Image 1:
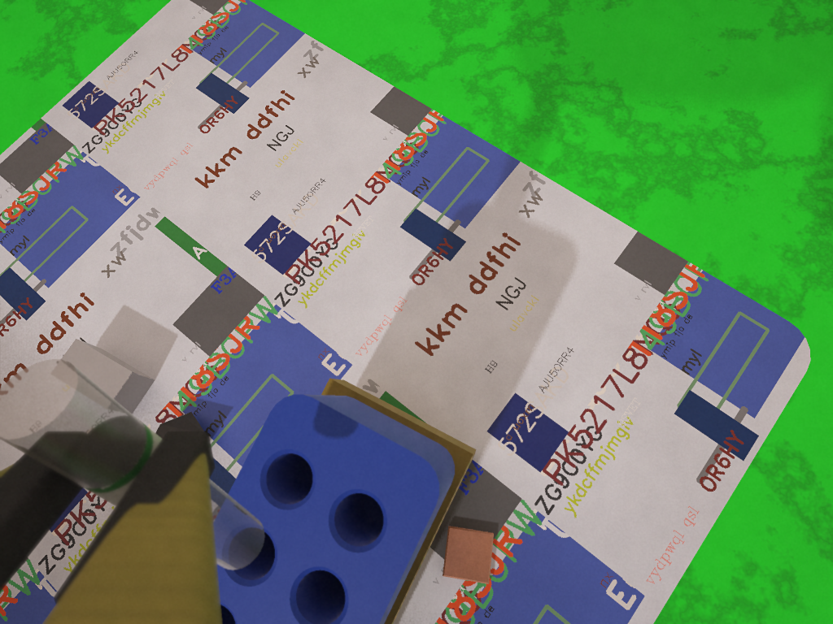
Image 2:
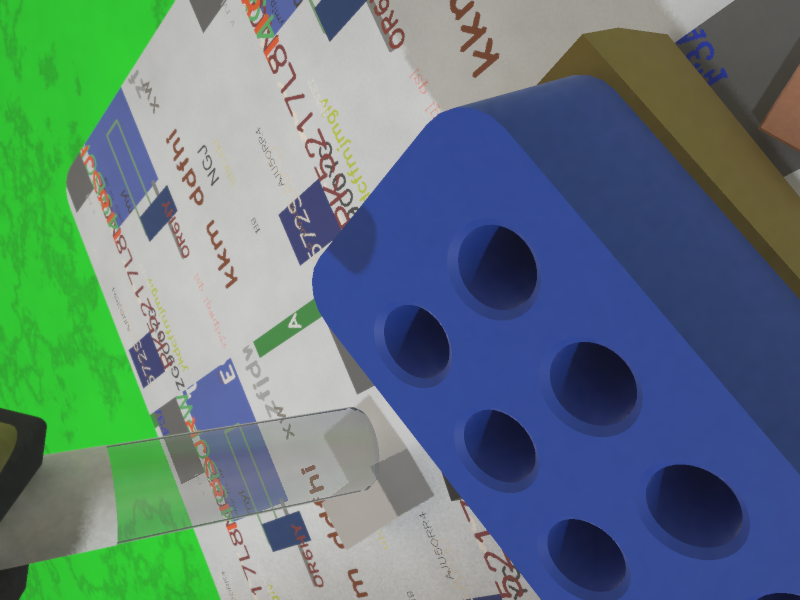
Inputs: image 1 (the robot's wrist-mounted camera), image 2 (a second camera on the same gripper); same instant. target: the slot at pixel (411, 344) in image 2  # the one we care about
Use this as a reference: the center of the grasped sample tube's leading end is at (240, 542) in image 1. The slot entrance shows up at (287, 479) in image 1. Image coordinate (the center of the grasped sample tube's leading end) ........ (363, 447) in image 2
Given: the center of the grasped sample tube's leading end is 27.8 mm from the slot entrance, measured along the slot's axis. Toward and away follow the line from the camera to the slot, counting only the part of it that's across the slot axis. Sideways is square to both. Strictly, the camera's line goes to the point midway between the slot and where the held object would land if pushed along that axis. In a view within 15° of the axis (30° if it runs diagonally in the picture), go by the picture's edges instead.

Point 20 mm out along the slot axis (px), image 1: (256, 490)
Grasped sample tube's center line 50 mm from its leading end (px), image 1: (118, 456)
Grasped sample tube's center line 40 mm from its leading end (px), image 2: (66, 502)
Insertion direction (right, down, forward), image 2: [0.57, -0.34, 0.75]
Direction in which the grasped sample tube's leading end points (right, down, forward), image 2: [0.89, -0.08, 0.45]
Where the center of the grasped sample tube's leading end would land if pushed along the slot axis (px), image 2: (461, 371)
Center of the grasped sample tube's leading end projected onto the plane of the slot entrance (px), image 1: (287, 517)

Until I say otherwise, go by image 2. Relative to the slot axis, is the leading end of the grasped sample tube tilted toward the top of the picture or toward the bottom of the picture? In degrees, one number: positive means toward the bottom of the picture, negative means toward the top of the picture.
24

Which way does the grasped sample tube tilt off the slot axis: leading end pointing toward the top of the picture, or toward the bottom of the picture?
Down

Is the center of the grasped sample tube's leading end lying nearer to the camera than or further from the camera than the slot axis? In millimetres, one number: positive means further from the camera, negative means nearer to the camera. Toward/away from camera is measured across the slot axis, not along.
-5.8

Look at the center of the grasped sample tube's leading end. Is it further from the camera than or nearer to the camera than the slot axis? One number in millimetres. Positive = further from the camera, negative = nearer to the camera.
-5.8

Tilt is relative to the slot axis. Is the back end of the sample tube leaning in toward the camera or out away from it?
away

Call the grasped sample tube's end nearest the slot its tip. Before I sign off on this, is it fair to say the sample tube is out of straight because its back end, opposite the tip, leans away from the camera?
Yes

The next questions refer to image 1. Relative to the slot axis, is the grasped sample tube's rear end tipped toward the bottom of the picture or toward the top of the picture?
Up
